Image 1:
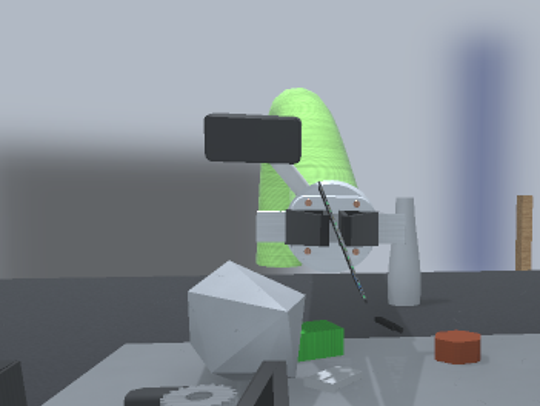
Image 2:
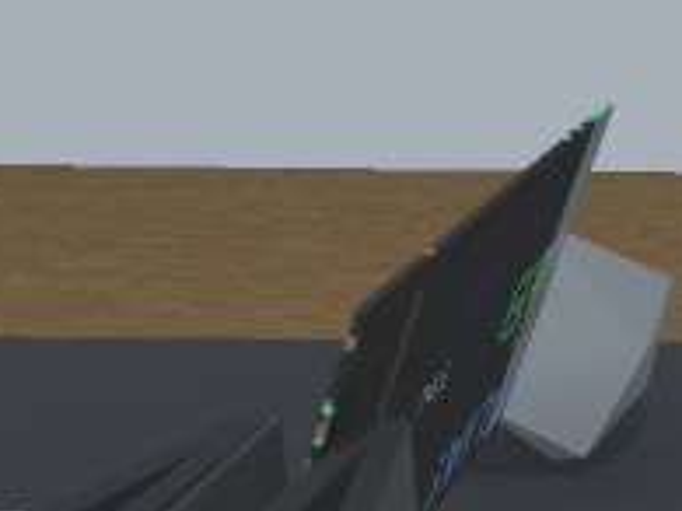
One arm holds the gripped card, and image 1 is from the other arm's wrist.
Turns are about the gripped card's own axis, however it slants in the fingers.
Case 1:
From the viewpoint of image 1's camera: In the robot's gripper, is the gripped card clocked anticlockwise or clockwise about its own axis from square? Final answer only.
anticlockwise
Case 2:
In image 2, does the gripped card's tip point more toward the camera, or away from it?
away
